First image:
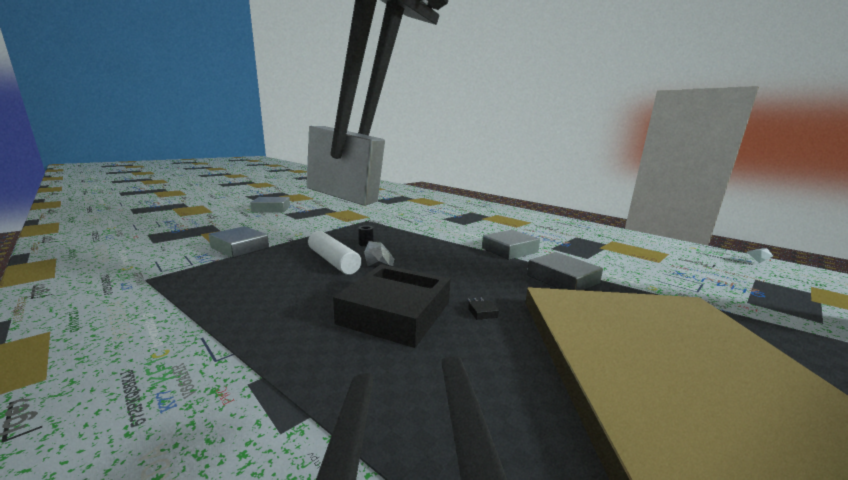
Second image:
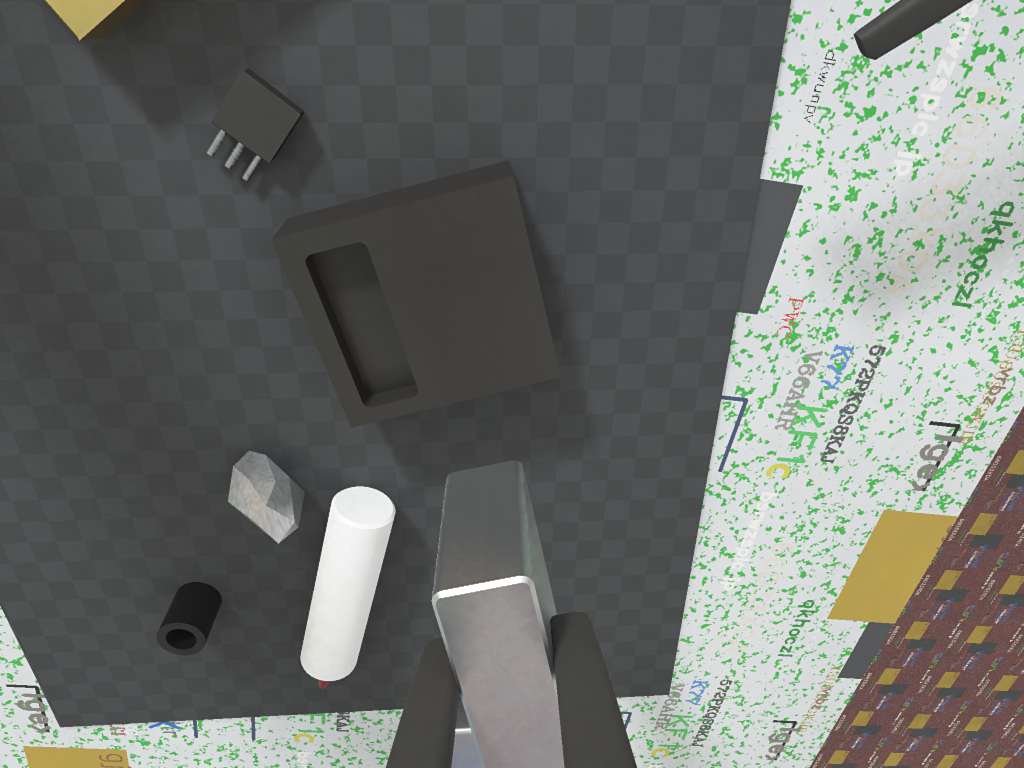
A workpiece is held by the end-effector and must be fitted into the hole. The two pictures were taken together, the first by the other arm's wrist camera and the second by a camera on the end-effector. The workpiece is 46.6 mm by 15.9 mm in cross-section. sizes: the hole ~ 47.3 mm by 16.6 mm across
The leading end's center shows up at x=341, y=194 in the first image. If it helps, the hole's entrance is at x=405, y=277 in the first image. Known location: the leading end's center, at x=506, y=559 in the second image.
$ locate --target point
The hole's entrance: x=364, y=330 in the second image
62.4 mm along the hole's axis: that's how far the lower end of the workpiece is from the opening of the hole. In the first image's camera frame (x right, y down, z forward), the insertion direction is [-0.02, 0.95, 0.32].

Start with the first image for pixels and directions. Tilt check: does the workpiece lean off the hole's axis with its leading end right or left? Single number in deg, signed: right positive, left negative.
-7

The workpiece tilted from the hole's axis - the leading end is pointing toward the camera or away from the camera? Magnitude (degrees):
Away, 4 deg

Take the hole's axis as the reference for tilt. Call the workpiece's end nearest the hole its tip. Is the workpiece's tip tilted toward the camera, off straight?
No.

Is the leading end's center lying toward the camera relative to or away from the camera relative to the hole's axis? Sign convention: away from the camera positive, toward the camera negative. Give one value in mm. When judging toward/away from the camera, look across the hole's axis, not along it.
-7.0

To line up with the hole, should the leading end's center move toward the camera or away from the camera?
Away

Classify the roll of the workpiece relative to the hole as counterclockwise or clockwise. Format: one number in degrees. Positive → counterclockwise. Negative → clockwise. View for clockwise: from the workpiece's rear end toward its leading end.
-2
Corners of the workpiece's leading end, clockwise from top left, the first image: x=306, y=188, x=321, y=185, x=377, y=201, x=364, y=205
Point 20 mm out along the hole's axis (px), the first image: x=406, y=252
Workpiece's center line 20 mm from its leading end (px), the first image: x=344, y=163
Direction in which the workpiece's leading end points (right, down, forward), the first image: [-0.15, 0.91, 0.38]
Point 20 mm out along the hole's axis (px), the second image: x=355, y=363
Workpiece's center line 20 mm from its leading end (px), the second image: x=508, y=622
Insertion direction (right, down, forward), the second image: [-0.06, -0.48, 0.87]
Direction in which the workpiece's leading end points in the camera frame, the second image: [-0.03, -0.36, 0.93]
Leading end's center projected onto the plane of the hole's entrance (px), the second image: x=494, y=409
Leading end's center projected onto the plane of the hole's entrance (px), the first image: x=345, y=283
